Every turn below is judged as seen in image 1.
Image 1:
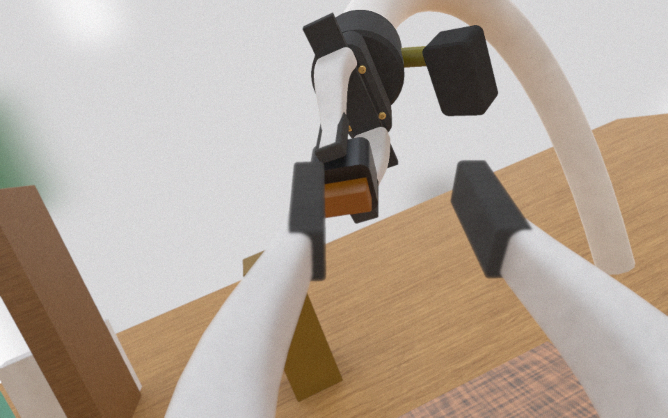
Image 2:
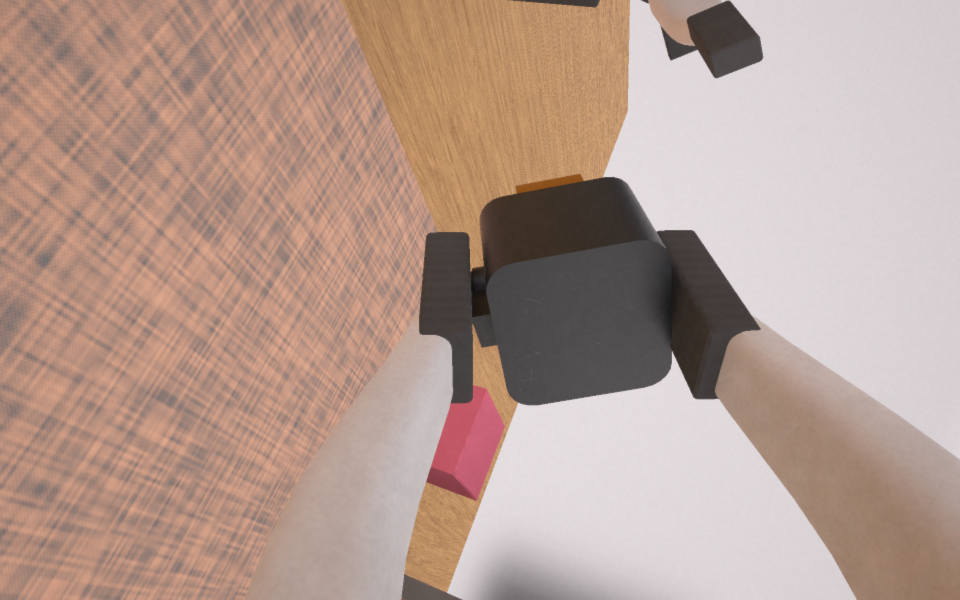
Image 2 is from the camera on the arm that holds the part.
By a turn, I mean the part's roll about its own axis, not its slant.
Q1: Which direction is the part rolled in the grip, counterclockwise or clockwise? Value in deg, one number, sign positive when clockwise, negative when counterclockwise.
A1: 11
